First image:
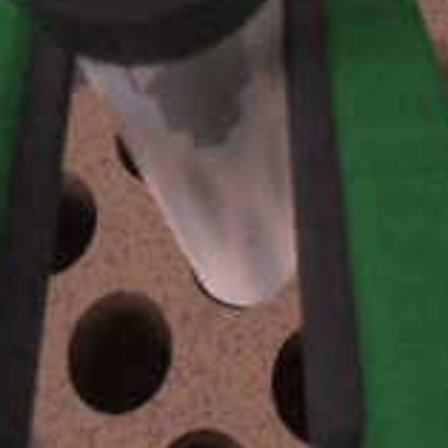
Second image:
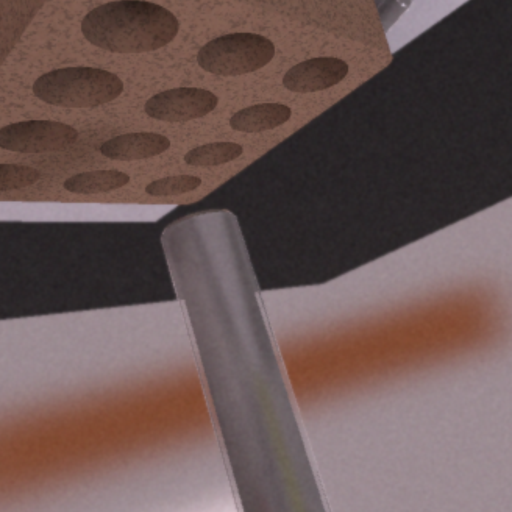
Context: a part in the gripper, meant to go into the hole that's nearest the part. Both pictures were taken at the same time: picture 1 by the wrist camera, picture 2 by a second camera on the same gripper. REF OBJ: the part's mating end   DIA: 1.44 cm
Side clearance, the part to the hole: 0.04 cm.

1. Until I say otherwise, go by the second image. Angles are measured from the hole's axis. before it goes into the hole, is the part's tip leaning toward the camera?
no
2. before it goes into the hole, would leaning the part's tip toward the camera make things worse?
no
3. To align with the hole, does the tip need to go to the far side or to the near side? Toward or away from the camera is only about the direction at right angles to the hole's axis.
Far side
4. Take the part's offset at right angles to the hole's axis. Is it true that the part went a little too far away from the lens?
No
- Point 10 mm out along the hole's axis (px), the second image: (189, 146)
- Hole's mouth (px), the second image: (181, 105)
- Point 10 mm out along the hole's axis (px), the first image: (241, 238)
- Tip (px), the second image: (198, 223)
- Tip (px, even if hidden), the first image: (246, 243)
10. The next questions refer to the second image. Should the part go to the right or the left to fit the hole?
It should go to the right.
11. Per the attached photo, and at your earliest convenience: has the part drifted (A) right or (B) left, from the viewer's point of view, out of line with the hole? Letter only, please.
B
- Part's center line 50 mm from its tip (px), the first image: (216, 143)
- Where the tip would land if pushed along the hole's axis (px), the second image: (175, 97)
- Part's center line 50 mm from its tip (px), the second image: (278, 489)
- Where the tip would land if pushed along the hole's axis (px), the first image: (236, 279)
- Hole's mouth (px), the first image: (238, 251)
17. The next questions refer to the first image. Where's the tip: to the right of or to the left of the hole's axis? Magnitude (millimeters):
0 mm
